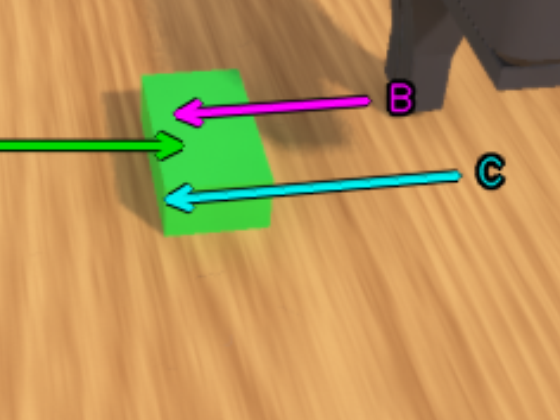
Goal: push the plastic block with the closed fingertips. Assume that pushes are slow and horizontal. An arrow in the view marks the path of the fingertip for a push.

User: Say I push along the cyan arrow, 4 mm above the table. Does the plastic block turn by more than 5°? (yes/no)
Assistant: yes
